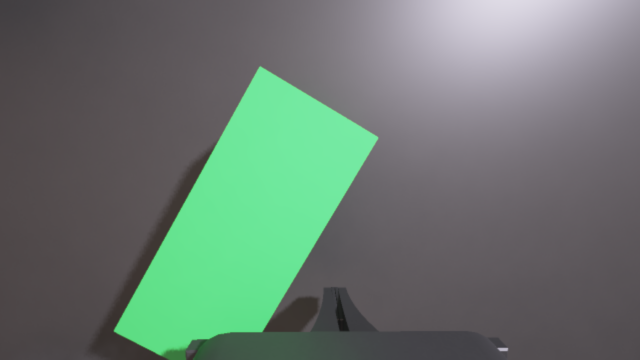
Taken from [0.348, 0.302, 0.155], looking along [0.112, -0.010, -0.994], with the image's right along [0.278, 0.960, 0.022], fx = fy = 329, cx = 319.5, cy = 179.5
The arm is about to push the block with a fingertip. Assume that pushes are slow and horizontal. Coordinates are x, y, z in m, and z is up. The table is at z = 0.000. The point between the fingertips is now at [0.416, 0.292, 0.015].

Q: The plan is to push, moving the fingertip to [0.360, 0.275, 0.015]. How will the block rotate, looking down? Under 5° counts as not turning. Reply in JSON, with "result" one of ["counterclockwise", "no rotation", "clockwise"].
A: {"result": "counterclockwise"}

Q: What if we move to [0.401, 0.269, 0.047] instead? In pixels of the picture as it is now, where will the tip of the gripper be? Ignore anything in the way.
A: [263, 317]

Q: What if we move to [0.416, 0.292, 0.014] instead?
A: [334, 293]
